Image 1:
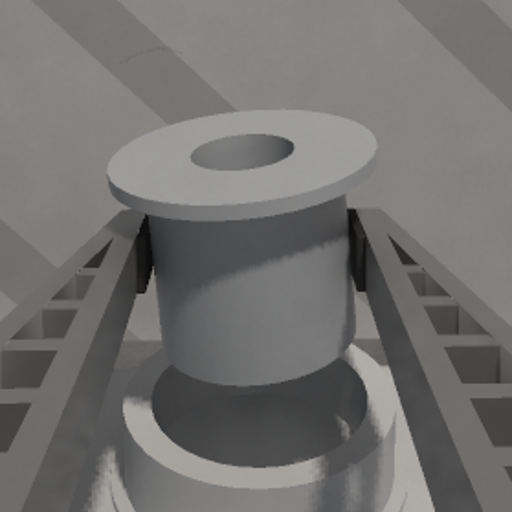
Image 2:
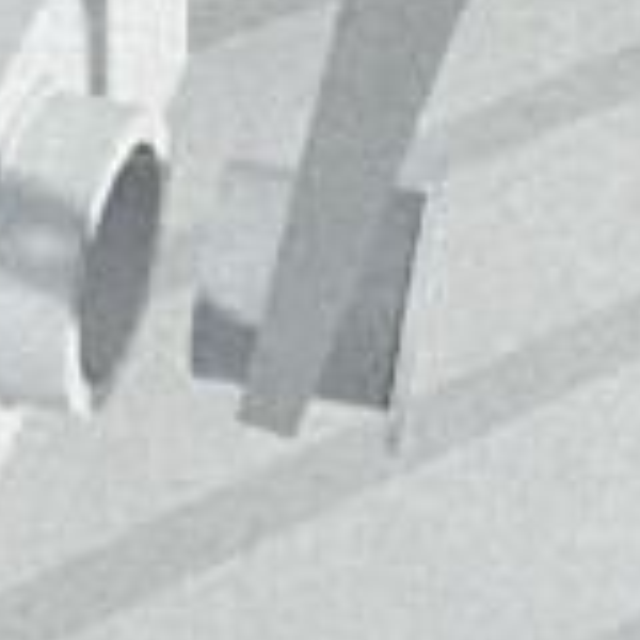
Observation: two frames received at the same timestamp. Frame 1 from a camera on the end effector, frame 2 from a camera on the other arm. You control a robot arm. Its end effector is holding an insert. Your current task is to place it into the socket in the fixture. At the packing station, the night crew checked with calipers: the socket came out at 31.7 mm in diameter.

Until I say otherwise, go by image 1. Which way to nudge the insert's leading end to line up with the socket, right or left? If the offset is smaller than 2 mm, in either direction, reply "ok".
ok
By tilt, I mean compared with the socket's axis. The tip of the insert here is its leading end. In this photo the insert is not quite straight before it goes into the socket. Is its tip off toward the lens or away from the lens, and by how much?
Toward the lens, 2°
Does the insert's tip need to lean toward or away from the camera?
It needs to lean away from the camera.
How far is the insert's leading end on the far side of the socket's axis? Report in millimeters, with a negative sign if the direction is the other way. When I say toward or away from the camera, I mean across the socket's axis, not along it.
-3.0
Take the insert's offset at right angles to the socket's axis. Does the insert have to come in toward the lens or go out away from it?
out
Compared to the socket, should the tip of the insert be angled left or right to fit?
Left.
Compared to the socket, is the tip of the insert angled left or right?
Right.
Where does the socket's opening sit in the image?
(259, 394)
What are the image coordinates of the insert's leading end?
(259, 330)
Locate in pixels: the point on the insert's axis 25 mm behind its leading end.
(243, 161)
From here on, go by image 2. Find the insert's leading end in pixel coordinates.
(213, 268)
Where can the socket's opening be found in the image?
(120, 263)
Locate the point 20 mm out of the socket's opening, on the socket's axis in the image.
(274, 298)
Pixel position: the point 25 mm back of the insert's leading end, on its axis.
(413, 303)
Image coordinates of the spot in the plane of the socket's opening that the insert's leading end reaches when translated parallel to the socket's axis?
(119, 247)
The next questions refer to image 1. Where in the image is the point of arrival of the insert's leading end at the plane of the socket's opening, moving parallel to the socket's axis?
(259, 407)
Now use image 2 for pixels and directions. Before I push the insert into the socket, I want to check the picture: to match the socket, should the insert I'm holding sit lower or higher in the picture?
lower
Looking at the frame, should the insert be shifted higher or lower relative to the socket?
Lower
